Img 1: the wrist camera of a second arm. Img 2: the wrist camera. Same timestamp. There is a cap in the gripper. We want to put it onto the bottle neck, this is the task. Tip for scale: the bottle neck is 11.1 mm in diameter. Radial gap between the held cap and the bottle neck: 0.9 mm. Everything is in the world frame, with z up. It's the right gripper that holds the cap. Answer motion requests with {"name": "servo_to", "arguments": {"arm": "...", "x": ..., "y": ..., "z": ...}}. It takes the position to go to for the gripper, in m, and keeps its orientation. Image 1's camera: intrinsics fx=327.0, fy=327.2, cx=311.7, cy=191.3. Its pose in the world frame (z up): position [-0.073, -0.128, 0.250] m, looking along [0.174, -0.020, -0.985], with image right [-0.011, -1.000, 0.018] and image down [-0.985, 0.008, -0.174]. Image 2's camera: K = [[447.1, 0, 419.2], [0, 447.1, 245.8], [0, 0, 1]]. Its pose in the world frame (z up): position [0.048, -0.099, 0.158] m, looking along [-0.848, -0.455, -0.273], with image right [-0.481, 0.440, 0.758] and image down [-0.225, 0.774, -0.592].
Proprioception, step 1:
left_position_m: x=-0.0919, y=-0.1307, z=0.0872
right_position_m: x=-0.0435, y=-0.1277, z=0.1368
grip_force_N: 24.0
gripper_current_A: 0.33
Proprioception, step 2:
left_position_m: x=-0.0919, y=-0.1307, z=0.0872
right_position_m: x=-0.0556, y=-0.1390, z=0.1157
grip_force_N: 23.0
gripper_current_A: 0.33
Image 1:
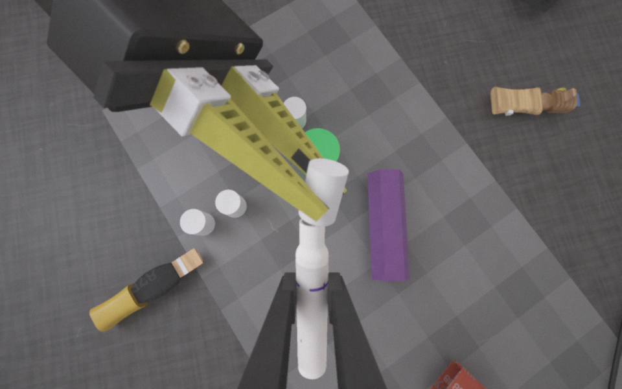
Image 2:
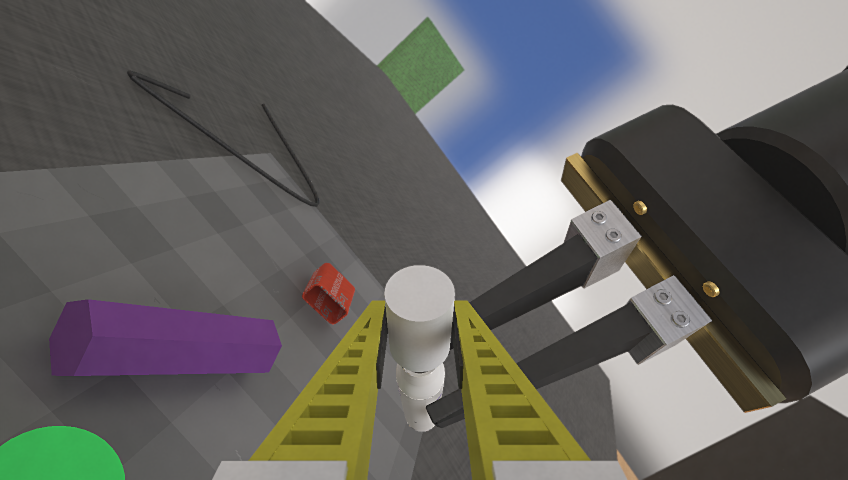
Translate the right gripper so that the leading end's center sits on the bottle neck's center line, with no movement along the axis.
{"name": "servo_to", "arguments": {"arm": "right", "x": -0.0551, "y": -0.1370, "z": 0.1148}}
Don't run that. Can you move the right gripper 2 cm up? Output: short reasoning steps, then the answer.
Now at x=-0.0556, y=-0.1390, z=0.1157
Move by x=0.0000, y=0.0000, z=0.0200
x: -0.0556 + 0.0000 = -0.0556
y: -0.1390 + 0.0000 = -0.1390
z: 0.1157 + 0.0200 = 0.1357
So: {"name": "servo_to", "arguments": {"arm": "right", "x": -0.0556, "y": -0.1390, "z": 0.1357}}
